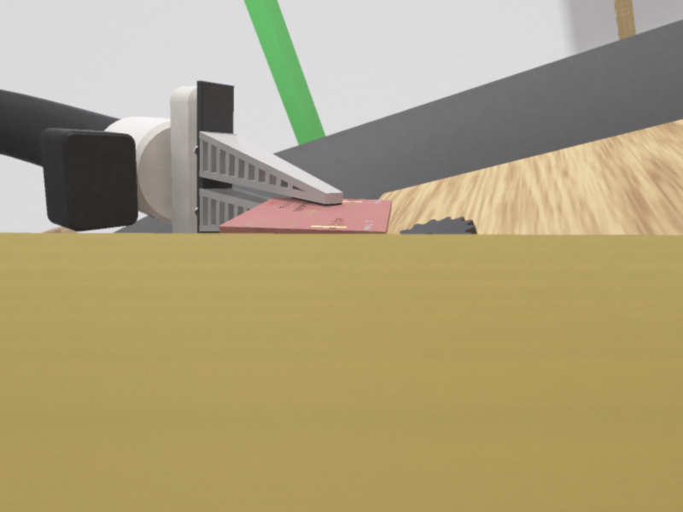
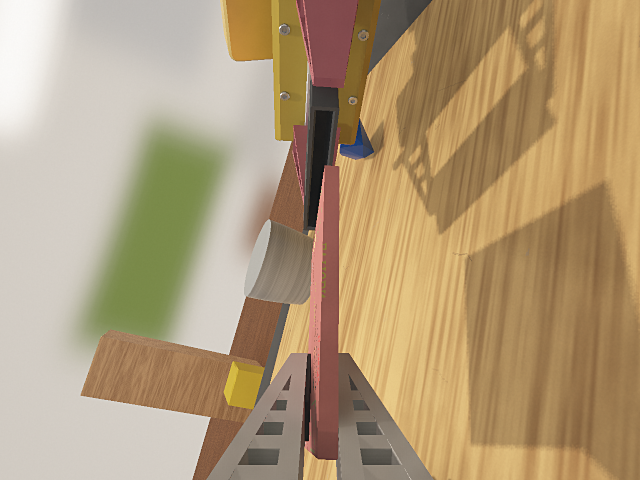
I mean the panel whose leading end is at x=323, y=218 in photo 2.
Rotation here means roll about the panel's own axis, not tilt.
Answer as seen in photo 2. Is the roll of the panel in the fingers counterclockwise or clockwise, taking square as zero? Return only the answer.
clockwise
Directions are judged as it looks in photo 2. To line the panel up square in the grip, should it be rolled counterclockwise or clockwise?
counterclockwise
